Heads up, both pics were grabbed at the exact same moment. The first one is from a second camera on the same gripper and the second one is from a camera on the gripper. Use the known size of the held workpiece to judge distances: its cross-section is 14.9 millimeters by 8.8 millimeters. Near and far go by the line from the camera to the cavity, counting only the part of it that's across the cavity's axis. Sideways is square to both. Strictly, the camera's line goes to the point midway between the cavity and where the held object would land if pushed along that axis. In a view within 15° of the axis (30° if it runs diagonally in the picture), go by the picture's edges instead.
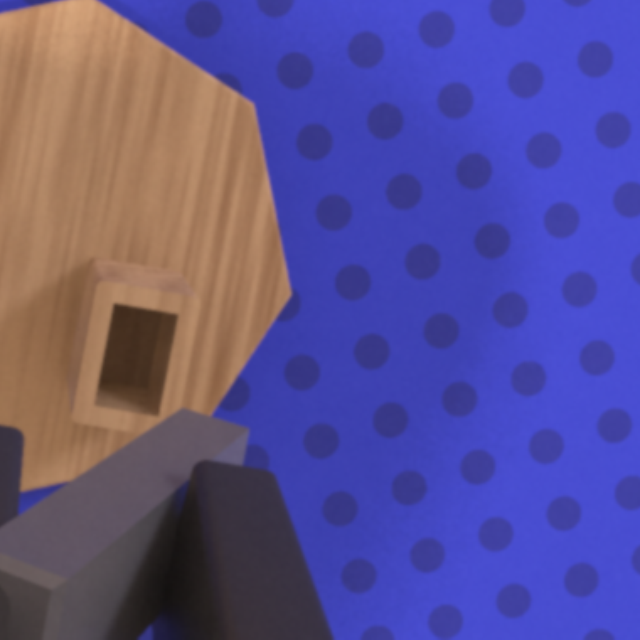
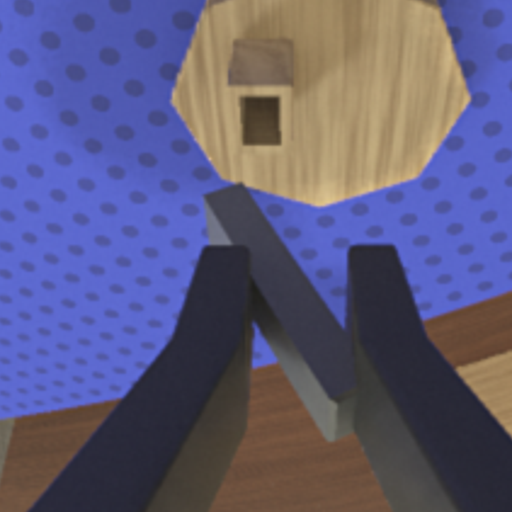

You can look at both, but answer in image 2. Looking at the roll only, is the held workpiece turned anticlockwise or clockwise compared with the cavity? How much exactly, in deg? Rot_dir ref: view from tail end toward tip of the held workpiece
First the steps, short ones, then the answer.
Across its tip, its midline runs from (208, 216) to (238, 206)
Matched to the cavity, that would run from (208, 216) to (238, 206)
So it's rolled about 0°
Answer: 0°
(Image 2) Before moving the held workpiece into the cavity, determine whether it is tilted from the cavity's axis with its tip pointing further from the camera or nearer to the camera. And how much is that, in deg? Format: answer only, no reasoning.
further, 5°
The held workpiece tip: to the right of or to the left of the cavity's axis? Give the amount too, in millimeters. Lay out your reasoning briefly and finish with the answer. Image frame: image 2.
Tip at (223, 211), cavity at (260, 121)
Gap along the axis ≈ 35.5 mm
Pushed straight in, it lands at (234, 108)
Its miss has a component of 27.1 px to the left
Scale that way ≈ 3.97 px/mm
Offset = 27.1 / 3.97 = 6.8 mm
Answer: left, 6.8 mm
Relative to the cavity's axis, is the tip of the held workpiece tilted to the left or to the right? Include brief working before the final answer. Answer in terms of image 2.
Tip at (223, 211)
50 mm back along its center line: (339, 391)
If it were straight, that would be at (204, 423)
The difference has a component of 133.2 px to the right
At about 5.99 px/mm, that's 133.2 / 5.99 = 22.2 mm
Its tail end leans asin(22.2 / 50) = 26° that way, so its tip points to the left
Answer: left
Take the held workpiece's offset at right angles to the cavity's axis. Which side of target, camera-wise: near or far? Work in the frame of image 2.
Near.
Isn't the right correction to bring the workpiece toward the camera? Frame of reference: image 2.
No
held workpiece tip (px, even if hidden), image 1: (206, 473)
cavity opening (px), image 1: (136, 360)
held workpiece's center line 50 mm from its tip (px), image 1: (28, 625)
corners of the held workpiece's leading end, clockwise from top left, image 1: (190, 414), (243, 431), (223, 532), (171, 514)
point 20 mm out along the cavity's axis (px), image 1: (149, 397)
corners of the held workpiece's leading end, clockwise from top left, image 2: (205, 193), (236, 183), (240, 227), (211, 237)
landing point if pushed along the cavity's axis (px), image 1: (172, 393)
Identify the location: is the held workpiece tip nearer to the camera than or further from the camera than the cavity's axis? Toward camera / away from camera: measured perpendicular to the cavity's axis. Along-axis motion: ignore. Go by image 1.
further
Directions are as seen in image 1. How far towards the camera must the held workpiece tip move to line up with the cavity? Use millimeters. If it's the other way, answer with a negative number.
+6.9
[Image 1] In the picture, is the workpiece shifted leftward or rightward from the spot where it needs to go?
It's shifted rightward.
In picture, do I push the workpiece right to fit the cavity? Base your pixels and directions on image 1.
No
